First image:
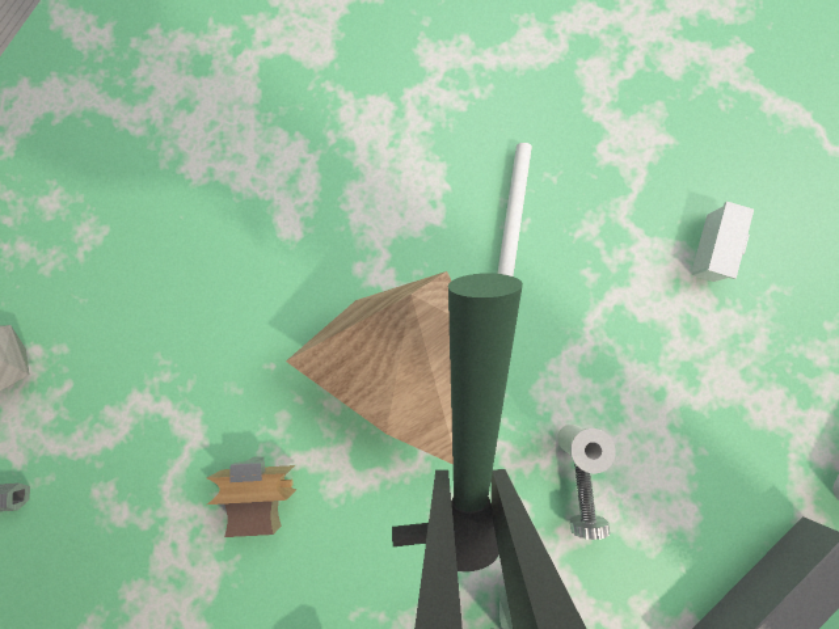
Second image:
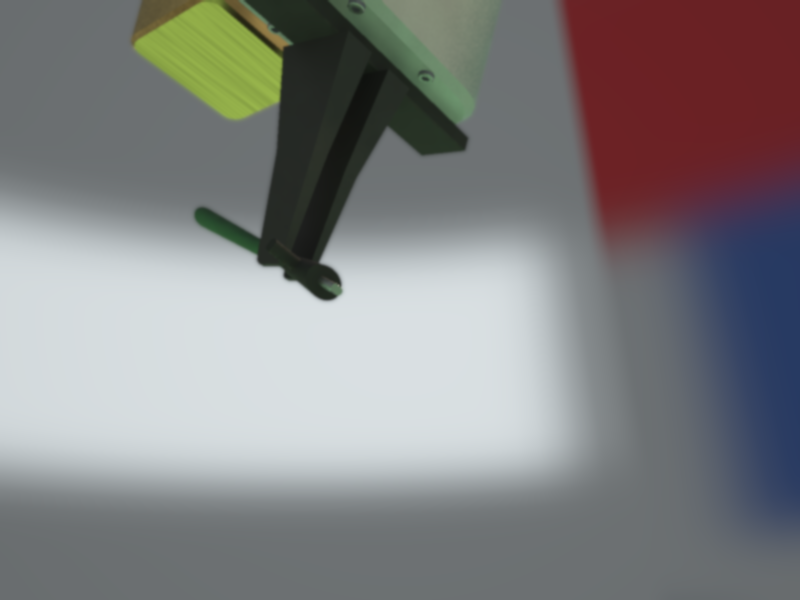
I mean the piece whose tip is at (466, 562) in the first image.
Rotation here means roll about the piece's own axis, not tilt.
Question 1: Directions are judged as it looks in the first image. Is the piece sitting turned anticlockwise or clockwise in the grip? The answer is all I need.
anticlockwise
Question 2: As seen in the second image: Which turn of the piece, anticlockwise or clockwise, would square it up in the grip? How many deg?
anticlockwise, 6°
